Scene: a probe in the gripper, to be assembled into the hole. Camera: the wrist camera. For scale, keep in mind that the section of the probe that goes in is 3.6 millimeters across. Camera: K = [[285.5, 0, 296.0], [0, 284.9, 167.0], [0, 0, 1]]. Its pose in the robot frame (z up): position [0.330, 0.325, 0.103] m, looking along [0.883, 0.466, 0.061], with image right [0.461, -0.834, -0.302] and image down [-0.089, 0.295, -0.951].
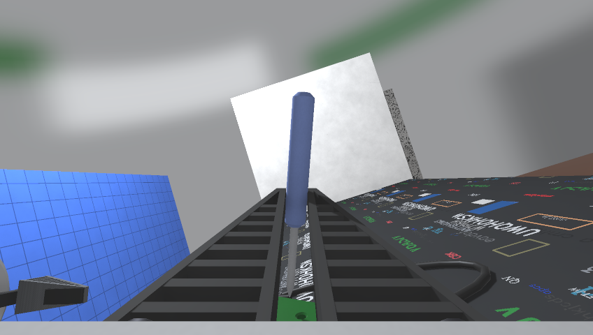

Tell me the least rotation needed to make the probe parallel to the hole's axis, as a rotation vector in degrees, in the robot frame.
[-10, -1, 0]

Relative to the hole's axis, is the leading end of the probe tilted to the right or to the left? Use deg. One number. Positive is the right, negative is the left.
-10

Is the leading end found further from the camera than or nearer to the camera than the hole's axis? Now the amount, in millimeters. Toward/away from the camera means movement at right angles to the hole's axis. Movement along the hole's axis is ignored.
Further, 4.4 mm

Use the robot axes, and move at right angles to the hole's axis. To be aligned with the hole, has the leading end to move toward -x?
Yes

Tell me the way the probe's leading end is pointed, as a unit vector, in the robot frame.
[-0.03, 0.40, -0.92]

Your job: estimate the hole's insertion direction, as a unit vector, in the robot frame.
[0.00, 0.23, -0.97]

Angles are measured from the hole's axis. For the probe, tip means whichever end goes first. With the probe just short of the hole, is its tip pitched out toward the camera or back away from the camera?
Back away from the camera

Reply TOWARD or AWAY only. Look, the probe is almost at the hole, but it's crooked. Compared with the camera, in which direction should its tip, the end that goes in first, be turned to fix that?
TOWARD
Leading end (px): (289, 297)
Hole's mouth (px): (301, 315)
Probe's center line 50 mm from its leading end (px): (297, 192)
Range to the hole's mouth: 14.6 cm
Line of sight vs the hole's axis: 60°

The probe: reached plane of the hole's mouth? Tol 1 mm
No
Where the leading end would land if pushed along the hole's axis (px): (291, 311)
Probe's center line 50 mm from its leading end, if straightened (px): (278, 191)
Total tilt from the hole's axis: 10°
